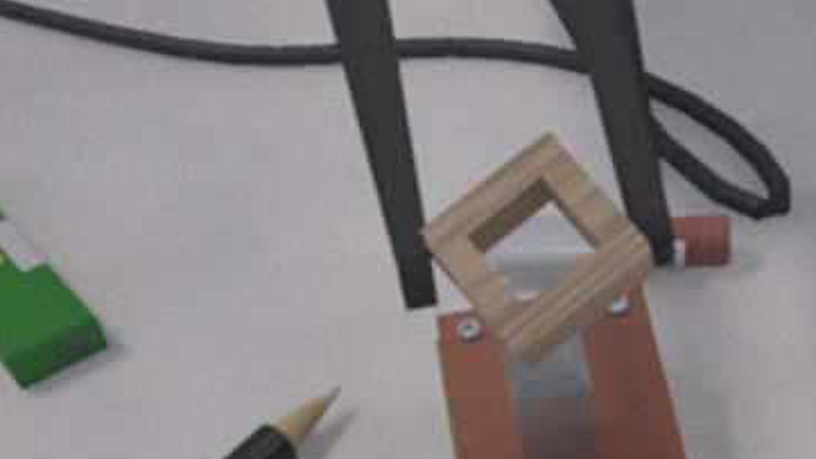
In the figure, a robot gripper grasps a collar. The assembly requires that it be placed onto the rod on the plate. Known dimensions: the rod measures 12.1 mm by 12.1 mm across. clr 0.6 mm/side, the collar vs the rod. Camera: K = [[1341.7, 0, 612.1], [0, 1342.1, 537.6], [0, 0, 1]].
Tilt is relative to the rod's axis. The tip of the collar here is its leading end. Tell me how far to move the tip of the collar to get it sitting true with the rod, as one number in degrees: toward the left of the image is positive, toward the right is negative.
7°
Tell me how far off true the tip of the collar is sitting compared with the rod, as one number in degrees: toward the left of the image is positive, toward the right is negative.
-7°
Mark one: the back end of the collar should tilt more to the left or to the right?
right
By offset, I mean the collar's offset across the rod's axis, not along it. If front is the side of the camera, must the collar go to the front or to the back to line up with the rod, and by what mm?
To the front, 3 mm.
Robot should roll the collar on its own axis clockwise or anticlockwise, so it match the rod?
clockwise
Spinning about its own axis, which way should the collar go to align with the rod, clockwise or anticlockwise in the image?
It should go clockwise.
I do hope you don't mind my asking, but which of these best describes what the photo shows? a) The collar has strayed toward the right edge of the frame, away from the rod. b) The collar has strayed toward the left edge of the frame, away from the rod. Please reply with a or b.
a
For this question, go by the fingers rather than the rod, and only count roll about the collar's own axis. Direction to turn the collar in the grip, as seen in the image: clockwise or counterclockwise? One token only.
clockwise
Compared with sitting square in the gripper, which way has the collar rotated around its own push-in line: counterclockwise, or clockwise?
It has rotated counterclockwise, by 27 degrees.
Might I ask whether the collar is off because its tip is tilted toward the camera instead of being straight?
No
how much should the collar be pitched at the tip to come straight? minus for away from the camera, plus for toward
+15°
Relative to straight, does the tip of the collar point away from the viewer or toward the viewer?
away
